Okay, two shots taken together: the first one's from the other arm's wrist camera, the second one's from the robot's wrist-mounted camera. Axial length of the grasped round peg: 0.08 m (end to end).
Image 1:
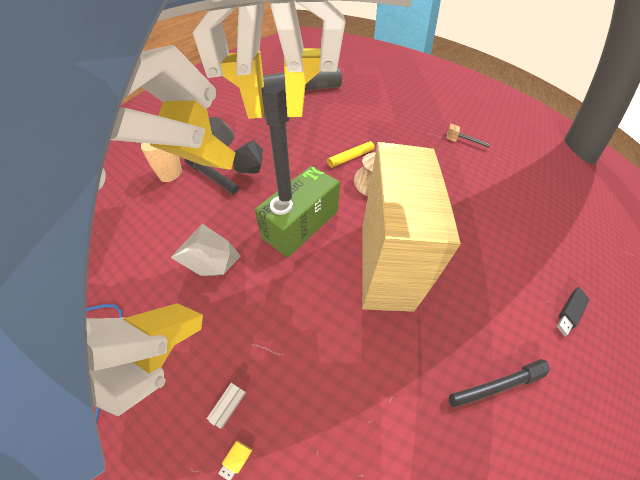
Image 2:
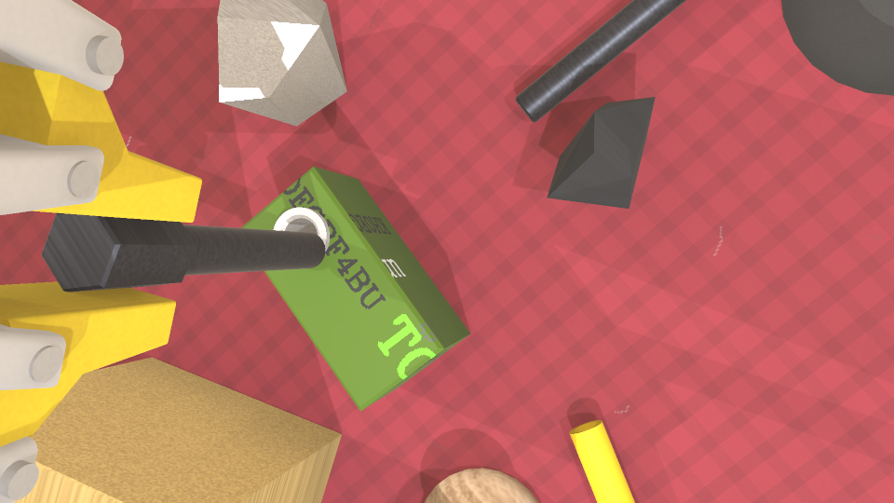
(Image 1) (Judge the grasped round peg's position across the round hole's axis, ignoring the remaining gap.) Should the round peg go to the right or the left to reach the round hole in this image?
The left
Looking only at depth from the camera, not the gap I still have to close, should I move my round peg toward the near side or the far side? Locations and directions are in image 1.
Toward the near side.
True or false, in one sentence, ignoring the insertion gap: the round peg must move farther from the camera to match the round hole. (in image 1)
False, it must not move farther from the camera.
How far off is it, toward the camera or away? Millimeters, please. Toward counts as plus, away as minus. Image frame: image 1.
-4.0 mm
